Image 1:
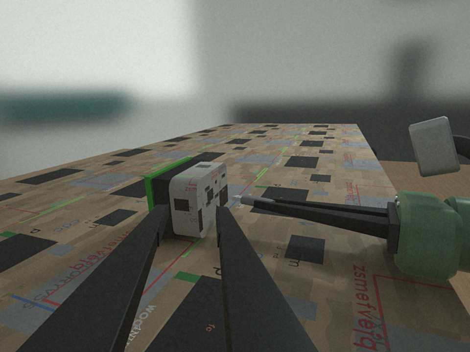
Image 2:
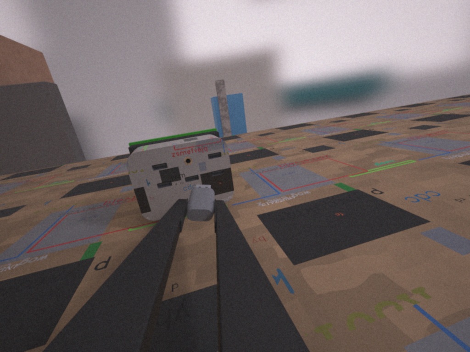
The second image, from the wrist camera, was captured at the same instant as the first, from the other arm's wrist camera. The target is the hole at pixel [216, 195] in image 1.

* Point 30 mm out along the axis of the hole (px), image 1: (241, 197)
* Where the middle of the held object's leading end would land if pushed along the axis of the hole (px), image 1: (218, 196)
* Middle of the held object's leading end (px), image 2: (203, 187)
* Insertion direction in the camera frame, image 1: [-0.95, -0.06, 0.30]
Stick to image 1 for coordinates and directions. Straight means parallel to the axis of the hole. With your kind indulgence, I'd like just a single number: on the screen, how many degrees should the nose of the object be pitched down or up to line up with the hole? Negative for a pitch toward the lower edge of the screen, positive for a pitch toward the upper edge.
-4.8°
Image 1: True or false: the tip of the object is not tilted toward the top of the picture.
False
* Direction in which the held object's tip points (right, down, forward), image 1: [-0.87, -0.12, 0.48]
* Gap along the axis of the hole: 19 mm
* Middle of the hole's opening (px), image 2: (191, 178)
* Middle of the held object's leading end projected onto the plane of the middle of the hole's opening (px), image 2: (200, 180)
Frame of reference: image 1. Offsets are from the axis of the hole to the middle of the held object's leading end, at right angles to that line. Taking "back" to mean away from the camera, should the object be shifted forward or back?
forward
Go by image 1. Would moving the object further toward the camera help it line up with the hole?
Yes
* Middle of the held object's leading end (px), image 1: (234, 197)
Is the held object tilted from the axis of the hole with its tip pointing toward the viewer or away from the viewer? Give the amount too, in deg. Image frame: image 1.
Away, 11.1°
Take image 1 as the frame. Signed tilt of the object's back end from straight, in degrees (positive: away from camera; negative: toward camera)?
-11.1°
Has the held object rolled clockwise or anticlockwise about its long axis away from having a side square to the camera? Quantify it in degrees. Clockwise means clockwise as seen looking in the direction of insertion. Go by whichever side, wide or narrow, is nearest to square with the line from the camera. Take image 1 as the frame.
Hard to tell from this view: somewhere between 23.0° clockwise and 22.0° anticlockwise. I'd look again from closer, or from another side.
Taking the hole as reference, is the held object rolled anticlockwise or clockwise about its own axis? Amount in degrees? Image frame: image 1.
Clockwise, 12.3°
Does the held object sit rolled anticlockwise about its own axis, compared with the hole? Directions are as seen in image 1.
No
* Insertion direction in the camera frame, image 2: [-0.30, -0.28, 0.91]
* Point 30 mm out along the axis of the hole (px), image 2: (196, 189)
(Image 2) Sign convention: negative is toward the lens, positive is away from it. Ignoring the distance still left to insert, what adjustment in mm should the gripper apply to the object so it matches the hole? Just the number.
-4
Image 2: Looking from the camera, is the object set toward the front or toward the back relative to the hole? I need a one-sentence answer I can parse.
It is set toward the back.
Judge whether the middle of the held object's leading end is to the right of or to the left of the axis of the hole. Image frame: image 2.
Right
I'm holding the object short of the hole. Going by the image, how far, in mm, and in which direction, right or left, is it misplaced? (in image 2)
6 mm, right
